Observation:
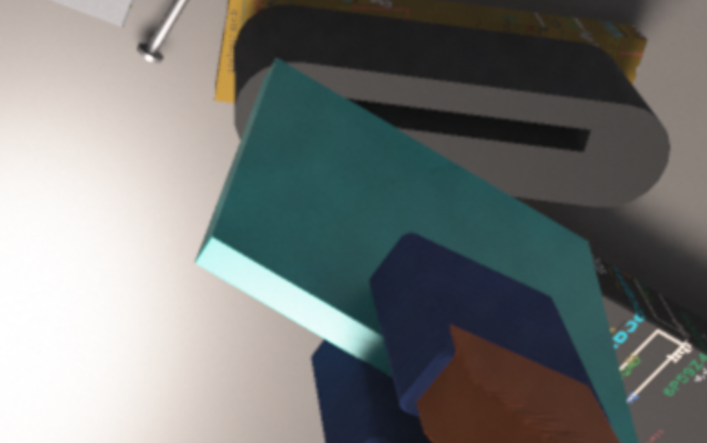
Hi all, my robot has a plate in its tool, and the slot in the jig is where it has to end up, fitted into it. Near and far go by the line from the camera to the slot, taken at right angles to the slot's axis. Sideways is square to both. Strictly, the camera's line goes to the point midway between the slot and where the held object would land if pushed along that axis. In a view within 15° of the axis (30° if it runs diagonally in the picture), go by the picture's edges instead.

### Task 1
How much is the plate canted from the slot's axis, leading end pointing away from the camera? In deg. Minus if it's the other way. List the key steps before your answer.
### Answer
If it were straight, the plate would be seen about 28° from end-on
It's seen about 23° from end-on
Its back end leans 28 - 23 = 5° closer to the camera, so its leading end points farther from the camera
Answer: +5
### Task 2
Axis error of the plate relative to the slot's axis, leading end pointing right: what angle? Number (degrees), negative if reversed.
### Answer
+7
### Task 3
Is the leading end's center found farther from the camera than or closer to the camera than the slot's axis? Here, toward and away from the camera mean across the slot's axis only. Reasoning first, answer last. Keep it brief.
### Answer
Leading end at (426, 159), slot at (427, 120)
Gap along the axis ≈ 27.0 mm
Pushed straight in, it lands at (405, 98)
Its miss has a component of 27.9 px closer to the camera
Scale that way ≈ 4.54 px/mm
Offset = 27.9 / 4.54 = 6.1 mm
Answer: Closer
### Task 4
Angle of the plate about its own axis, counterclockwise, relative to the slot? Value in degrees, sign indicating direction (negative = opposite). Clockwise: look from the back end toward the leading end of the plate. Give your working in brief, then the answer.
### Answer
Across its leading end, its midline runs from (270, 67) to (579, 250)
Matched to the slot, that would run from (248, 125) to (610, 195)
So it's rolled about 21° clockwise
Answer: -21
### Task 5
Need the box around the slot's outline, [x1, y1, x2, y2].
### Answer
[264, 87, 591, 152]
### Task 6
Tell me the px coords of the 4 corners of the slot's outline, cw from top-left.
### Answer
(268, 87), (591, 129), (584, 152), (264, 111)
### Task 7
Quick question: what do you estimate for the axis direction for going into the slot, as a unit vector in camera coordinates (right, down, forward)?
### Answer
[0.05, -0.46, 0.89]
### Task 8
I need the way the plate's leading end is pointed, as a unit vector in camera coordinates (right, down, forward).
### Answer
[0.20, -0.41, 0.89]
